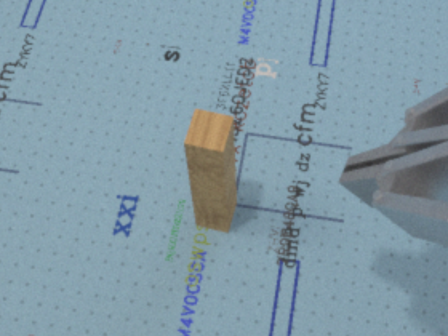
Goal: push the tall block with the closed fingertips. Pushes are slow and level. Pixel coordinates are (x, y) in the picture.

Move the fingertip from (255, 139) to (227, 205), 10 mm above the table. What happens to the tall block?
It slides, and turns clockwise by about 45° (seen from above).
